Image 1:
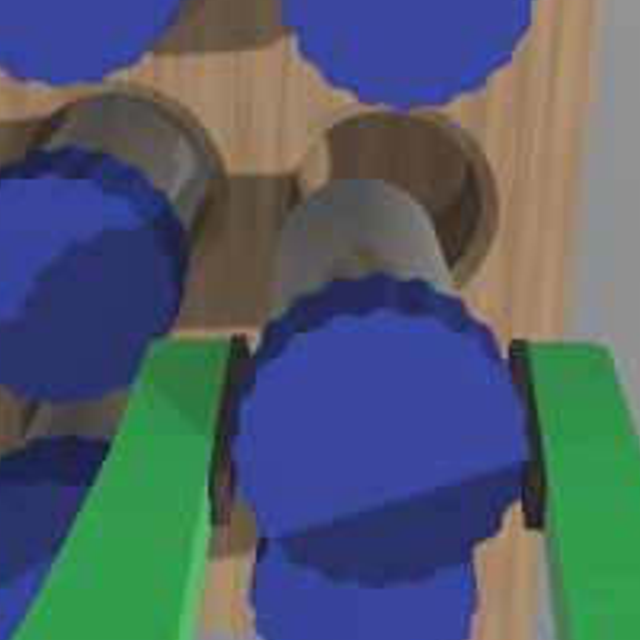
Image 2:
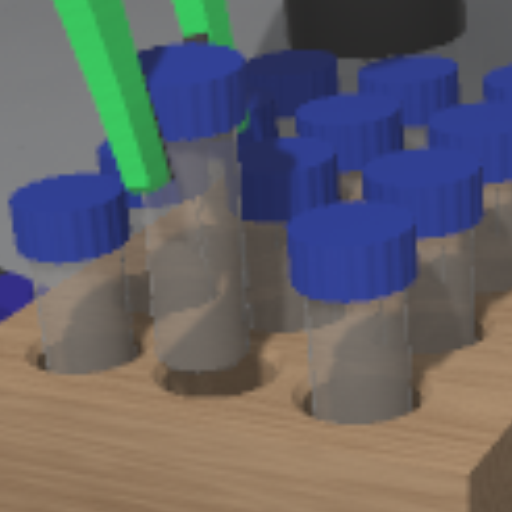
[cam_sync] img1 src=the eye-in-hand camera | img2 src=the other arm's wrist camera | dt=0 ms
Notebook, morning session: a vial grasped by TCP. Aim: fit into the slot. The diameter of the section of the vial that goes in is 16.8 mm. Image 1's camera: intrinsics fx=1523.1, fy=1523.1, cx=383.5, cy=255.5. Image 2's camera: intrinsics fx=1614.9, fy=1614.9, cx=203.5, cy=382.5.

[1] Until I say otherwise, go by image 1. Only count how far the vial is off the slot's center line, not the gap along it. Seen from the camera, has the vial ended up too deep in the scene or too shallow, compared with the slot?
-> Too deep

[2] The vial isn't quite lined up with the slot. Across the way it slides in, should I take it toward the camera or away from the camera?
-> toward

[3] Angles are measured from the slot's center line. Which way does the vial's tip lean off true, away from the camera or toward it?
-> Away

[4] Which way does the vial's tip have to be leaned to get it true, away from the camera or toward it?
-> Toward
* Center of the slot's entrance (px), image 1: (384, 210)
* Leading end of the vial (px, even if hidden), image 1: (357, 254)
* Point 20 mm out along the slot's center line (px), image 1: (384, 273)
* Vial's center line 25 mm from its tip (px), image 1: (366, 325)
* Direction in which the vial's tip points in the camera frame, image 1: [-0.05, -0.26, 0.97]
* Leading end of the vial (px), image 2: (202, 353)
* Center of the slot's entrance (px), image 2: (218, 367)
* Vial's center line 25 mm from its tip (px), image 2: (193, 227)
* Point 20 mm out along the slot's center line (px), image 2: (207, 264)
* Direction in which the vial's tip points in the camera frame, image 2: [0.07, 0.86, 0.50]
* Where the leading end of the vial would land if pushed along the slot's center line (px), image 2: (203, 358)
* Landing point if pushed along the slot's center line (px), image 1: (358, 250)
